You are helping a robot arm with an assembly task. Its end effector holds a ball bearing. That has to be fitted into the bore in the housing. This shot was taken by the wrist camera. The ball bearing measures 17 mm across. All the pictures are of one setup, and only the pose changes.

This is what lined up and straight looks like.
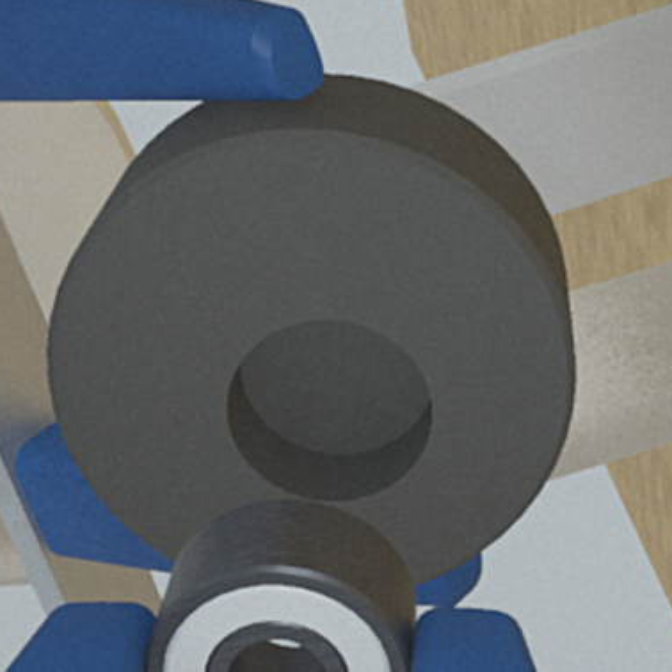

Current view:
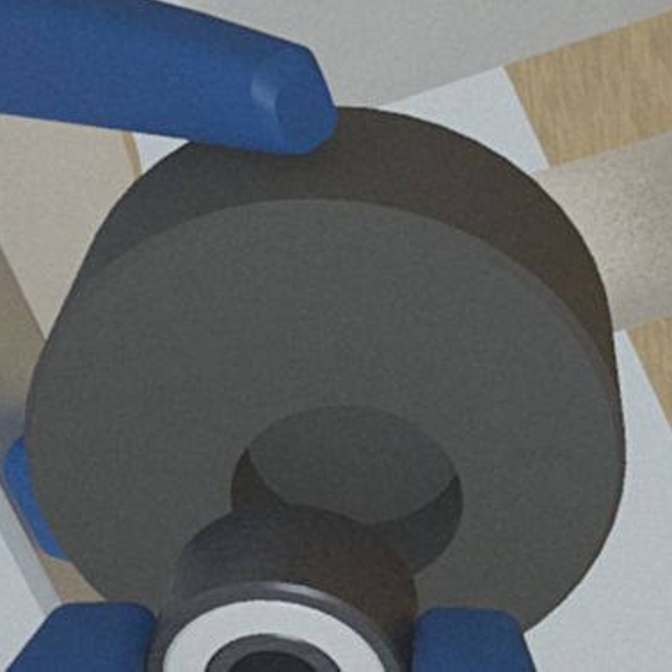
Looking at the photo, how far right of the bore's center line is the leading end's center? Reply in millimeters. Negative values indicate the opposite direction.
-3
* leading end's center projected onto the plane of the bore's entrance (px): (311, 499)

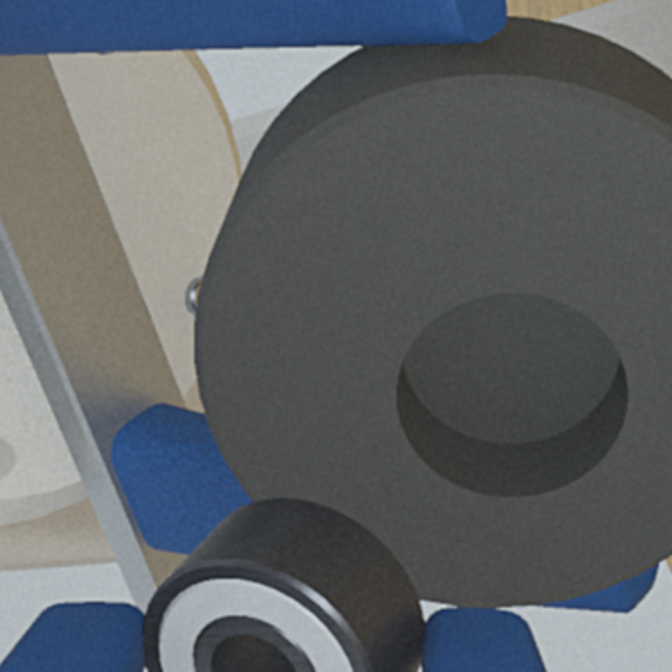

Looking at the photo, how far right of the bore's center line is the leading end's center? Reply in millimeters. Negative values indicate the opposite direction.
-13

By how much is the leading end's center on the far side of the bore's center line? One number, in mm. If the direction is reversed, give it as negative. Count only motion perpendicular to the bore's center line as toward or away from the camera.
9
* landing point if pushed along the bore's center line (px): (330, 494)

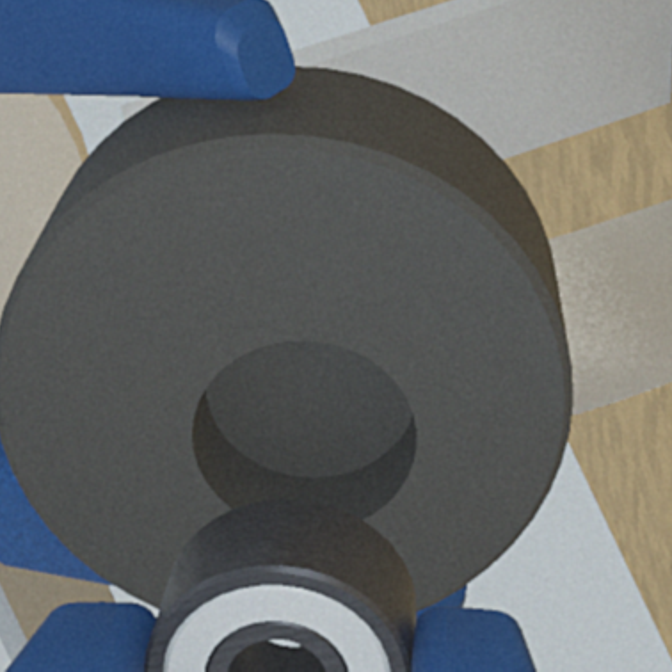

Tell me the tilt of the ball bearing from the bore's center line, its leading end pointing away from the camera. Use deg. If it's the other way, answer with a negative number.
2

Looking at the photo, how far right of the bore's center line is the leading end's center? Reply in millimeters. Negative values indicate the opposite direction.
1

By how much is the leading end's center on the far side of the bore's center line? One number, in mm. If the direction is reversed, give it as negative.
3
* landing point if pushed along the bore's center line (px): (309, 470)

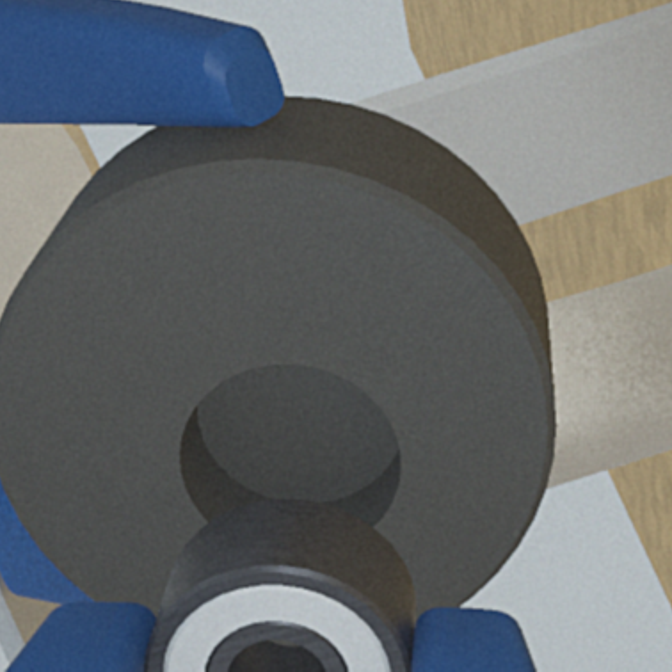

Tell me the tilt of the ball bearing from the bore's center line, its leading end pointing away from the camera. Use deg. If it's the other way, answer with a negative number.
0

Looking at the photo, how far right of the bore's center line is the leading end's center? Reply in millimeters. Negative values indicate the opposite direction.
2

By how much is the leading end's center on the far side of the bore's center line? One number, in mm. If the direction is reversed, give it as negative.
1
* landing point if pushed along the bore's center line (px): (317, 474)

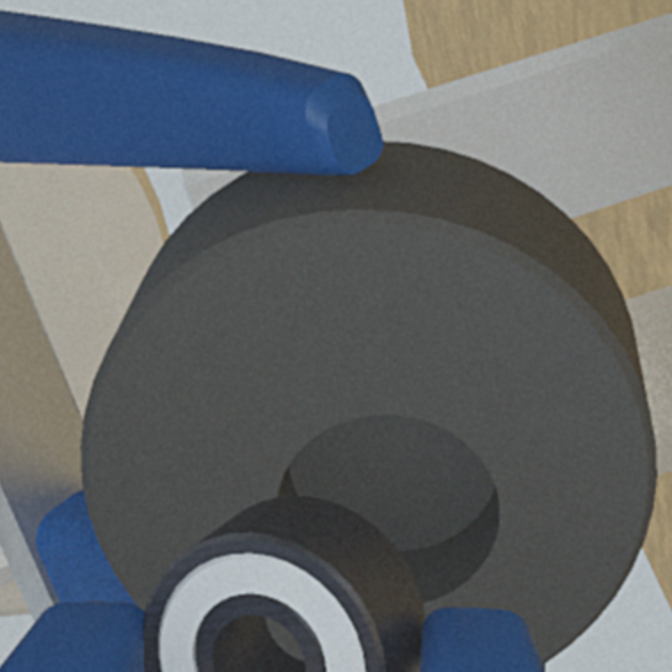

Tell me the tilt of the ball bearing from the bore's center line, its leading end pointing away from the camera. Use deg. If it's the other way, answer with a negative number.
11

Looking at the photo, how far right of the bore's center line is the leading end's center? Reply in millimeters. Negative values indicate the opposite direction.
-5

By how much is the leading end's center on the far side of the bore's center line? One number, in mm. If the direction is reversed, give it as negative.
-1
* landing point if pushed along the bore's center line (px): (329, 499)

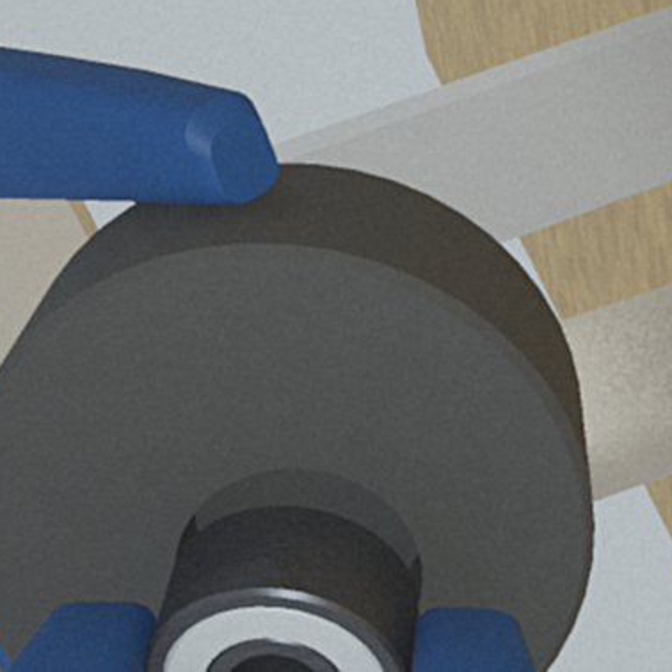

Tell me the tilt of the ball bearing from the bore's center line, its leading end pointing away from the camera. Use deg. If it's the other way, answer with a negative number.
-9

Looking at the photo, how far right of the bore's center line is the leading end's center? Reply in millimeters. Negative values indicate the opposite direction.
0

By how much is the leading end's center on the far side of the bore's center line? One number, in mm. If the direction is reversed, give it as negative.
0
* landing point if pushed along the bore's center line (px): (299, 575)

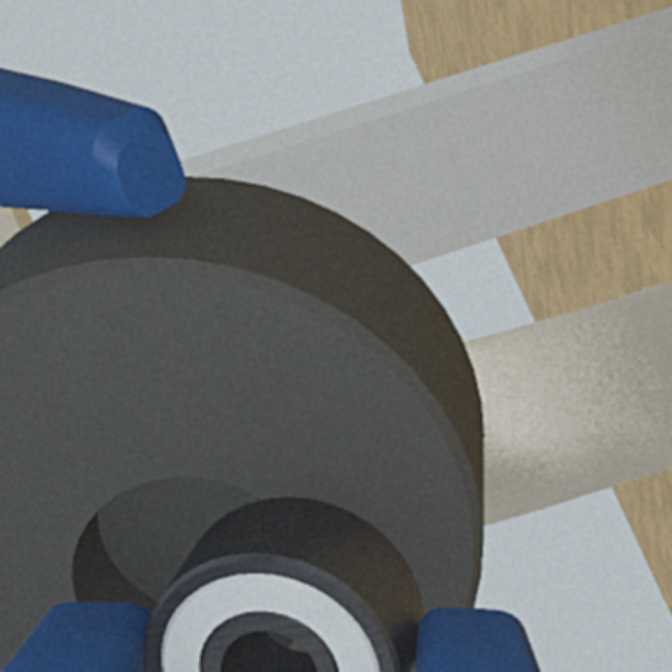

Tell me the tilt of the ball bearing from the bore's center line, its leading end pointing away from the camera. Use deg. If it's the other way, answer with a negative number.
2

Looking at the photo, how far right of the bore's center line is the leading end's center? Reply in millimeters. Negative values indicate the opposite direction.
8

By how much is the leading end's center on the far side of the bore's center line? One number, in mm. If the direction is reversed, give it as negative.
-3
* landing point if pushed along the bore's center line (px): (310, 566)
